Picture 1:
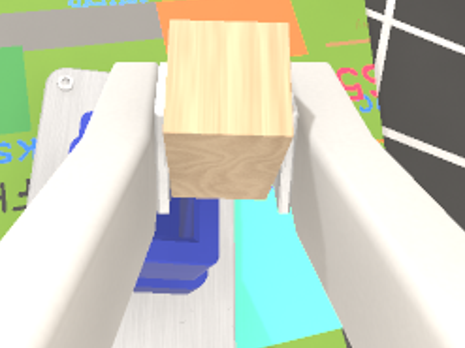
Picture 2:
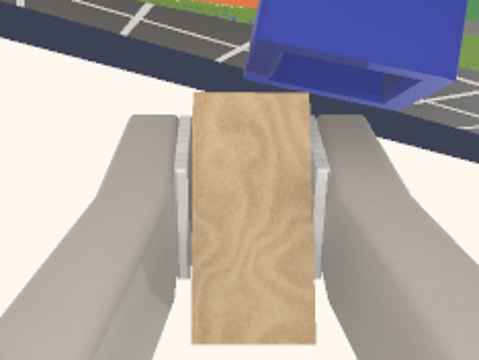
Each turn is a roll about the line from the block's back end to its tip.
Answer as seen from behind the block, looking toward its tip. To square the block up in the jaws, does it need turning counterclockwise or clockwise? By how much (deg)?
2° counterclockwise

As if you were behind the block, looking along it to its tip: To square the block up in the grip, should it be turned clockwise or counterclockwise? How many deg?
2° counterclockwise
